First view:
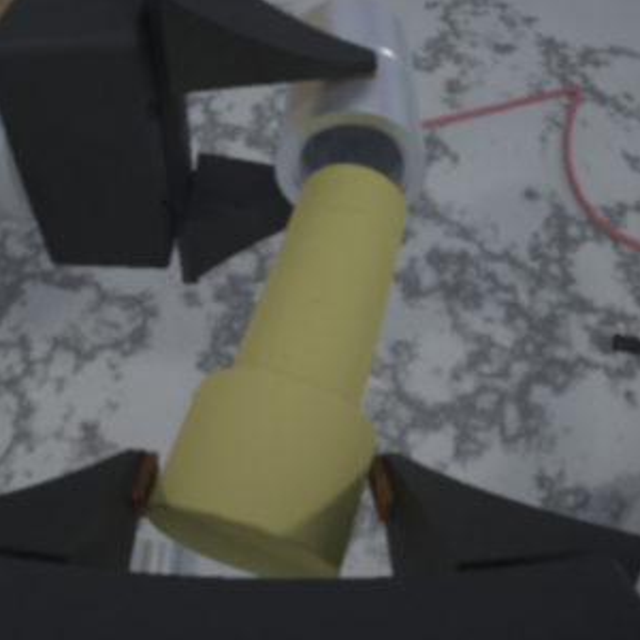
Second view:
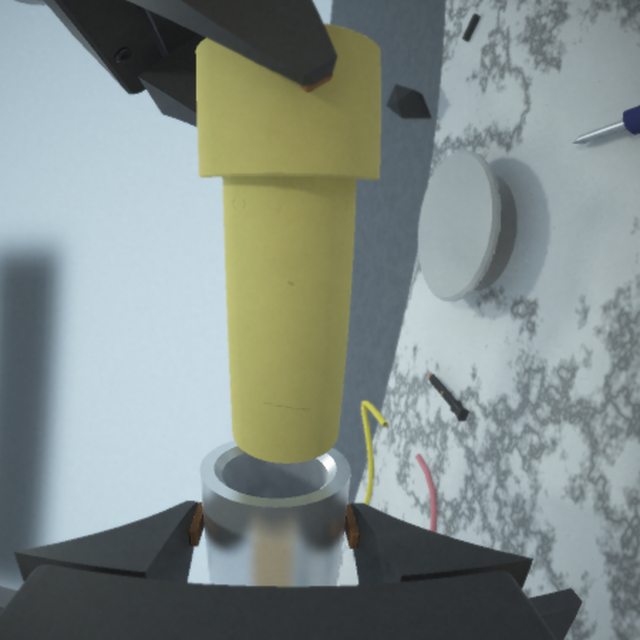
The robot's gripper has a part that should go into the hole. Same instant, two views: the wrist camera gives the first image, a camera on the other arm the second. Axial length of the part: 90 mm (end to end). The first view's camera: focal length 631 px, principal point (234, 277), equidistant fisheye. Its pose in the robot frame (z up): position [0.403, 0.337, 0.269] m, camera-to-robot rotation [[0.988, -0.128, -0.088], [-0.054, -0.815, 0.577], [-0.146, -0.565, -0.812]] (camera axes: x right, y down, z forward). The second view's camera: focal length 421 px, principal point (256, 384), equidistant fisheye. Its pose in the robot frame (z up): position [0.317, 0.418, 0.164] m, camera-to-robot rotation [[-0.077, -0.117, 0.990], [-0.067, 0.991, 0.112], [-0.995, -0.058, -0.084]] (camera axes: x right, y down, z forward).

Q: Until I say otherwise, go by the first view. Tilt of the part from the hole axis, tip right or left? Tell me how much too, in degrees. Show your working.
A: Tip at (353, 206)
50 mm back along its center line: (301, 370)
If it were straight, that would be at (348, 378)
The difference has a component of 47.0 px left
At about 4.86 px/mm, that's 47.0 / 4.86 = 9.7 mm
Its back end leans asin(9.7 / 50) = 11° that way, so its tip points right
So: Right, 11°
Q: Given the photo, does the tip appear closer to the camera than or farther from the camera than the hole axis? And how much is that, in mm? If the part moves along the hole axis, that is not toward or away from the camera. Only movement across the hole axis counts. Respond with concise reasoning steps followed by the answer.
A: The first view: tip at (353, 206), hole at (351, 172)
The second view: tip at (285, 430), hole at (275, 465)
Let g be the gap along the axis, d the offset away from the first view's camera, and s the offset to the right in the first view
s ≈ 0.6 mm
In the first view it looks 8.5 mm out along the axis: 0.66 g + 0.75 d = 8.5
In the second view it looks 2.5 mm across the axis (right is positive): 1.0 d - 0.1 s = 2.5
Solving: g = 10.0 mm, d = 2.6 mm
So: Farther, 2.6 mm
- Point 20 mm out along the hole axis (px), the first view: (350, 227)
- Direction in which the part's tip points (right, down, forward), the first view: [0.33, -0.74, 0.59]
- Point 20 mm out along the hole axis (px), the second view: (275, 394)
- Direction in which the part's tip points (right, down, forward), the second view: [0.01, 0.88, 0.47]
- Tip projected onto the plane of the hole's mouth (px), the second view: (284, 464)
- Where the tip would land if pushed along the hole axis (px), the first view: (353, 180)
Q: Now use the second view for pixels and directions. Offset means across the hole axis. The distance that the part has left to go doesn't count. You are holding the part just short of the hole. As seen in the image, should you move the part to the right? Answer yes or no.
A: No
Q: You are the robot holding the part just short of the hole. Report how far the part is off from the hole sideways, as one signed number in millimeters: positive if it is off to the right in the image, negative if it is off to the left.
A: +2.5 mm
